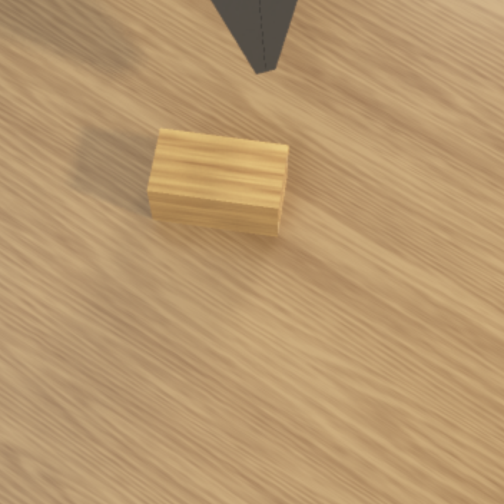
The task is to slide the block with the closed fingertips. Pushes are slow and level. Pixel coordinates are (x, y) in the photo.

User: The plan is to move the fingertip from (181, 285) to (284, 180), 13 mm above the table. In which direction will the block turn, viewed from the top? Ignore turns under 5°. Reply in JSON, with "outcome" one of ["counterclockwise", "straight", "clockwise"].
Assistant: {"outcome": "counterclockwise"}
